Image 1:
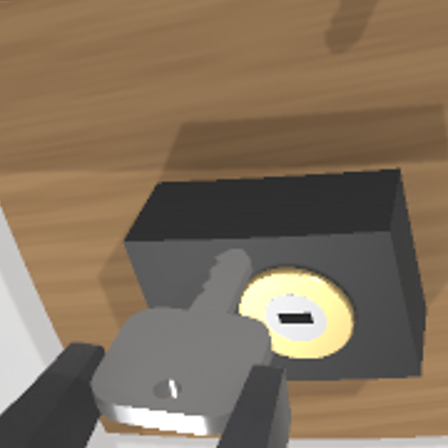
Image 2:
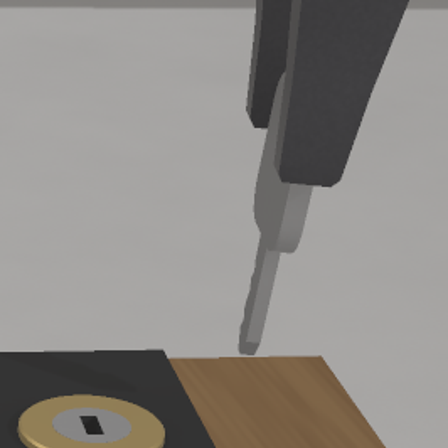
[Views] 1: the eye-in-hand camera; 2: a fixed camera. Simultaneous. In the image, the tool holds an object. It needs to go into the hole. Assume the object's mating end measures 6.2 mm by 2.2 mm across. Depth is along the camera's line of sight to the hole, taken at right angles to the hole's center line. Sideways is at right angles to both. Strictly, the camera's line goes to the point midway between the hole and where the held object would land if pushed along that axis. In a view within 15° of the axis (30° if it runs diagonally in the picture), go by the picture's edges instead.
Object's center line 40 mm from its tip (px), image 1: x=162, y=413
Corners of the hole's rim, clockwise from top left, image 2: x=79, y=416, x=96, y=415, x=104, y=434, x=87, y=435
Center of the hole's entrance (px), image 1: x=295, y=318
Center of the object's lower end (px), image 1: x=238, y=254
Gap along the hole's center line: 10.7 mm
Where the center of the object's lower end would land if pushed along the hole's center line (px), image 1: x=252, y=218
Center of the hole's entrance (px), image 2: x=91, y=425
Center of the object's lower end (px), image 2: x=246, y=352
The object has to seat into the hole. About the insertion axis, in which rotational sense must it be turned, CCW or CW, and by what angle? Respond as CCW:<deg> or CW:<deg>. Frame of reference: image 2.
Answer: CCW:7
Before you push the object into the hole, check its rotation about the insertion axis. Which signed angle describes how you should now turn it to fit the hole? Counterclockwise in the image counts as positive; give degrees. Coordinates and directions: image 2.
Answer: +7°
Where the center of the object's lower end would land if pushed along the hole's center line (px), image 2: x=237, y=415
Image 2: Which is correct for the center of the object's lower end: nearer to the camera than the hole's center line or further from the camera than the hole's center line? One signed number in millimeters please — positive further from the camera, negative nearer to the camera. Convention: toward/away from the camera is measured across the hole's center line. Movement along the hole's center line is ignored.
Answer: +8.8
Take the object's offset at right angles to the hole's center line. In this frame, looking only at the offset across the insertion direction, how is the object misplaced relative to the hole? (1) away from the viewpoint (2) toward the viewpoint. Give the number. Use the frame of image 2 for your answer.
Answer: 1
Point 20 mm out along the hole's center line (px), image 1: x=276, y=392
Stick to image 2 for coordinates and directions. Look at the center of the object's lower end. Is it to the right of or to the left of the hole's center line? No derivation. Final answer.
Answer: Right
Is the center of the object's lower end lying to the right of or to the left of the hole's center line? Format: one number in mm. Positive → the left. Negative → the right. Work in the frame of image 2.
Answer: -22.1
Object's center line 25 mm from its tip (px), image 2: x=280, y=196
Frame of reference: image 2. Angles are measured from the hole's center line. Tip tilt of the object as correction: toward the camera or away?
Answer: As correction, the tip should be tilted 2° away from the camera.
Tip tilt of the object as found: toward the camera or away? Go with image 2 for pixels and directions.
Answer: As found, the tip is tilted 2° toward the camera.
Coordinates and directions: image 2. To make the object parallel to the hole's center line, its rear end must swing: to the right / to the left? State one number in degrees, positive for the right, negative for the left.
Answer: -4
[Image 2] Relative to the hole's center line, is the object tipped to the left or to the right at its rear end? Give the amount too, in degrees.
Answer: Right, 4°
